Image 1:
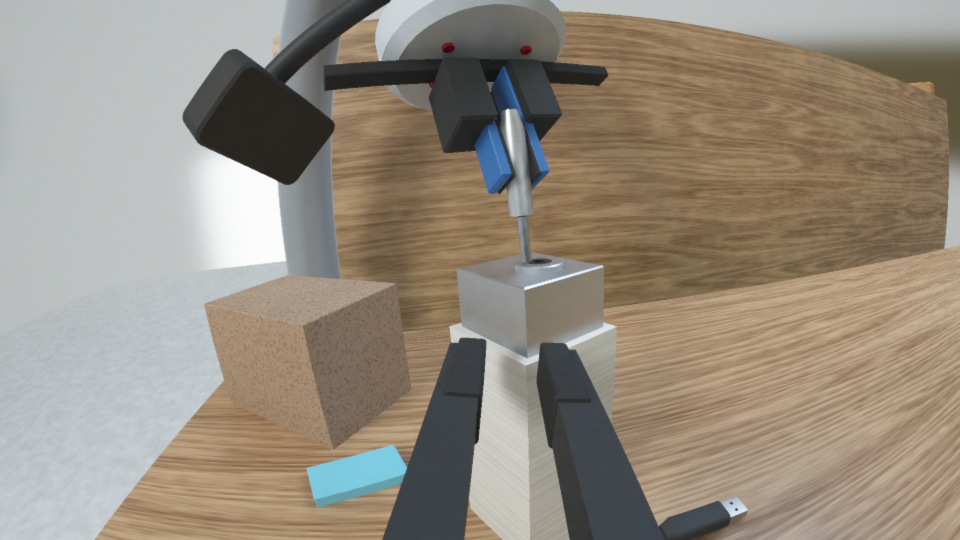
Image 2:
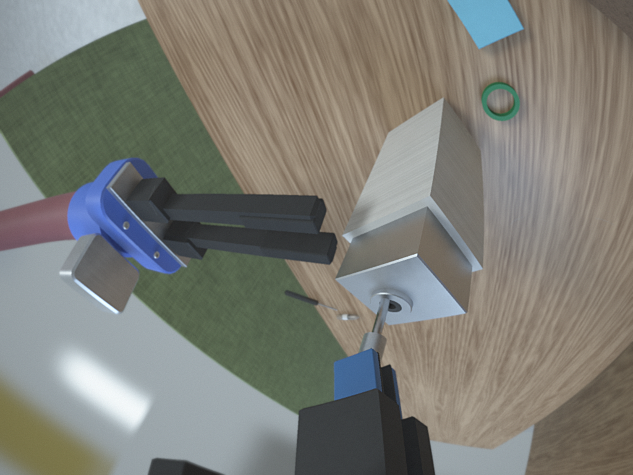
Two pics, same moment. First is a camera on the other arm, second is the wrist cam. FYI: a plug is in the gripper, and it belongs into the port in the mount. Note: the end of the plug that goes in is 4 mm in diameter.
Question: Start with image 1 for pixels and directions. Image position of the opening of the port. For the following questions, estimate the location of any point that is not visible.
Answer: (539, 261)

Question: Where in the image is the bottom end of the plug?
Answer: (526, 262)

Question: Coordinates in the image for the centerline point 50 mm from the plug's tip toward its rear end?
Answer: (512, 129)

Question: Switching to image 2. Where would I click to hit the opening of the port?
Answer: (390, 306)

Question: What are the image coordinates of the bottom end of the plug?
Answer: (385, 299)

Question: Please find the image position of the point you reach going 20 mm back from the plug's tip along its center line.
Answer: (373, 342)

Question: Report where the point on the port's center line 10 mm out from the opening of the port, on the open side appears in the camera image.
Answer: (384, 326)

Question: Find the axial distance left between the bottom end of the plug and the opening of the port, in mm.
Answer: 0.2 mm

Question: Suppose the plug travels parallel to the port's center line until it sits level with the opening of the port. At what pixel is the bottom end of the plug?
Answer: (385, 299)

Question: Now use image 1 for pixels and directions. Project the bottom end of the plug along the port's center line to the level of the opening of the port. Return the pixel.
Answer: (526, 263)

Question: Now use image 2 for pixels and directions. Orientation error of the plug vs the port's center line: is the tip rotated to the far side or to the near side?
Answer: Far side

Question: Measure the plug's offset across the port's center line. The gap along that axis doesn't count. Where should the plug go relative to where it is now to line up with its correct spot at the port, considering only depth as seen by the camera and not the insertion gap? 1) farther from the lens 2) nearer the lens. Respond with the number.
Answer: 1

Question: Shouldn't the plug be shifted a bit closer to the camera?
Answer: No

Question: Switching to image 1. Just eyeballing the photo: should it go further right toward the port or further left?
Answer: It should go further right.
